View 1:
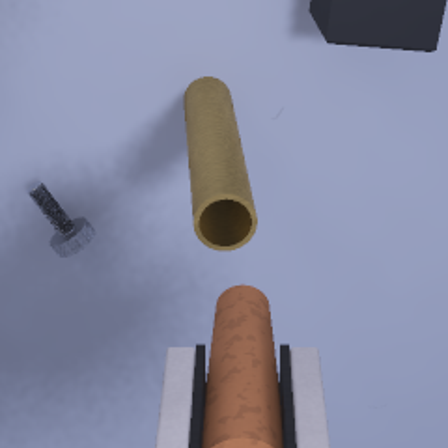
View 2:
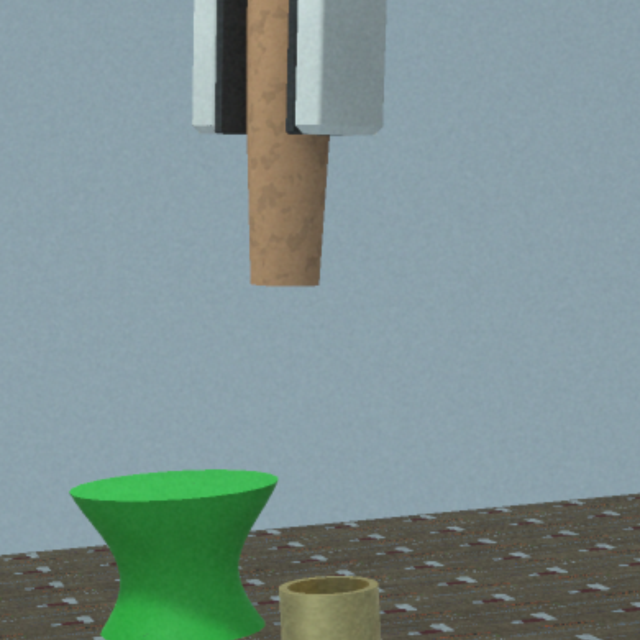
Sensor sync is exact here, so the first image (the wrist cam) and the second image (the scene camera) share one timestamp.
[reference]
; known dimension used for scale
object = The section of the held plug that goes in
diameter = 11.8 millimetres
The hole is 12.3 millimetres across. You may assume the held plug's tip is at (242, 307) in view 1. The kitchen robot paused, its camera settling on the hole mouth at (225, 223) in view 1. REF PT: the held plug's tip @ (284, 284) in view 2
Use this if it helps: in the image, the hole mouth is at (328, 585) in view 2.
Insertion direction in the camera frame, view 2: [0.06, 0.99, 0.12]

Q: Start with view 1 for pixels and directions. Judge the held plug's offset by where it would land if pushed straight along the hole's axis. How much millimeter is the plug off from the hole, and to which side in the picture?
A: 1 mm to the right
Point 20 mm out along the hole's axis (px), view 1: (231, 266)
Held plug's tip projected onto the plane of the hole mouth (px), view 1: (226, 200)

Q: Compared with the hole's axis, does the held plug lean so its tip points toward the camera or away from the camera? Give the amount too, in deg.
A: Toward, 0.9 degrees
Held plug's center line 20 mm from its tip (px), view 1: (242, 374)

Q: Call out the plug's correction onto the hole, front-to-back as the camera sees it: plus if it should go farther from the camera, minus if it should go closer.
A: +6 mm

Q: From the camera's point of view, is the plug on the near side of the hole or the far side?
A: The near side.
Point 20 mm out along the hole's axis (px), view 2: (321, 453)
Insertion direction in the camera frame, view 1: [-0.08, -0.49, 0.87]
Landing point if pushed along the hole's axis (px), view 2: (301, 592)
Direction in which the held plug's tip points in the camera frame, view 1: [0.00, -0.52, 0.86]

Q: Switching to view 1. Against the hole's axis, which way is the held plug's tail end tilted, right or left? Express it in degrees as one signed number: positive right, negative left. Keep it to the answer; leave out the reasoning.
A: -4.9

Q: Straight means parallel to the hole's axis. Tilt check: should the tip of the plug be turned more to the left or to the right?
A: left
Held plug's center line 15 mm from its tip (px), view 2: (287, 179)

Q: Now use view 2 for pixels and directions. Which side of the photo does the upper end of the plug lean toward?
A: The right.
